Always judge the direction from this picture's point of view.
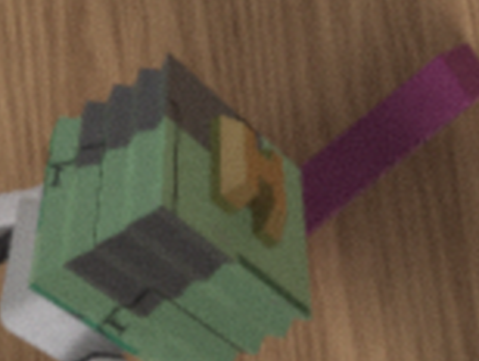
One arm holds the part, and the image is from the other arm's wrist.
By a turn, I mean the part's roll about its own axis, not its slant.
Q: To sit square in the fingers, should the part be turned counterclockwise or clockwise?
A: Counterclockwise
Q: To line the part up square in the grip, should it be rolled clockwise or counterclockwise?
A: Counterclockwise
